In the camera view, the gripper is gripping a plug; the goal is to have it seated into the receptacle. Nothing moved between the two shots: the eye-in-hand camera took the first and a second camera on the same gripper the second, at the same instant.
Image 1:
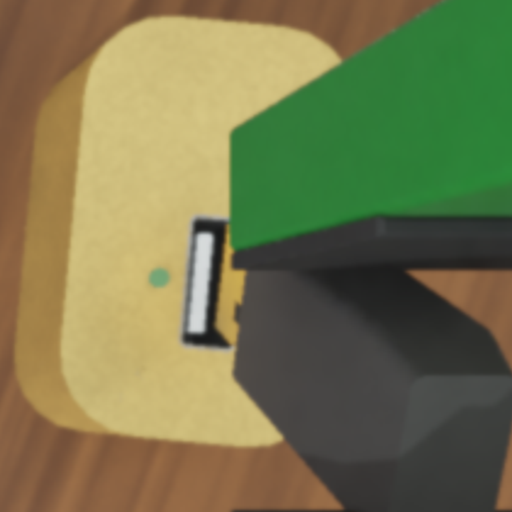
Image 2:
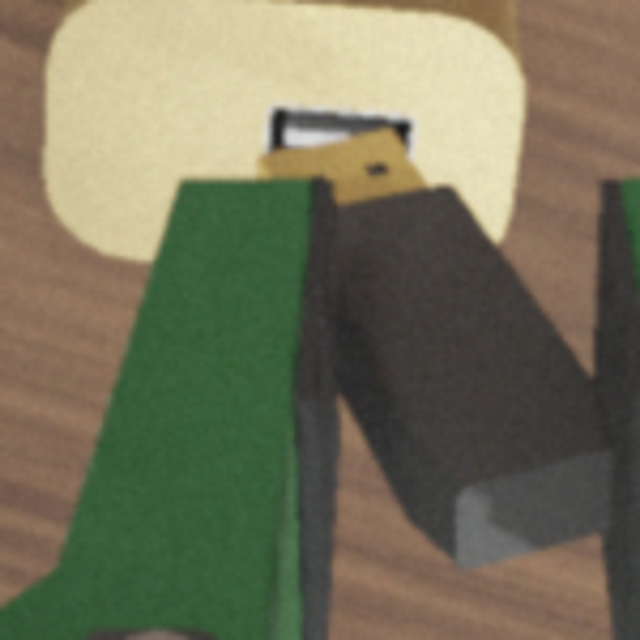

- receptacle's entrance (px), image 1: [212, 283]
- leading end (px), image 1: [246, 267]
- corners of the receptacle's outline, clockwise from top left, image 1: [193, 217], [244, 221], [232, 349], [181, 344]
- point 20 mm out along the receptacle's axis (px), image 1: [295, 266]
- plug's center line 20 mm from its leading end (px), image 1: [322, 336]
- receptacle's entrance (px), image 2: [340, 137]
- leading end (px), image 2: [324, 163]
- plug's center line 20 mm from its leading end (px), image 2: [407, 298]
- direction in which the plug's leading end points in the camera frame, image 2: [-0.36, -0.39, 0.85]
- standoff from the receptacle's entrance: 6.2 mm
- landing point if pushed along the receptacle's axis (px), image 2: [328, 126]
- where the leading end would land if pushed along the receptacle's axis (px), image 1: [223, 272]
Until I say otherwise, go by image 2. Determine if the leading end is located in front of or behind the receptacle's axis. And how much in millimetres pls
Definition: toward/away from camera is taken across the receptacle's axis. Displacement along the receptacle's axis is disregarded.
0.9 mm in front
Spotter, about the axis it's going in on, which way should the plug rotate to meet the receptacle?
Clockwise
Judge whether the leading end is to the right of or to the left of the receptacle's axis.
left
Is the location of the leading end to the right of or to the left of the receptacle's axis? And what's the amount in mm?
1.1 mm left
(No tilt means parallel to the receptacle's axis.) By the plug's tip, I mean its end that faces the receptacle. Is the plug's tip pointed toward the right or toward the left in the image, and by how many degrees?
Toward the left, 21.1°
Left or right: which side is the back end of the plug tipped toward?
Right
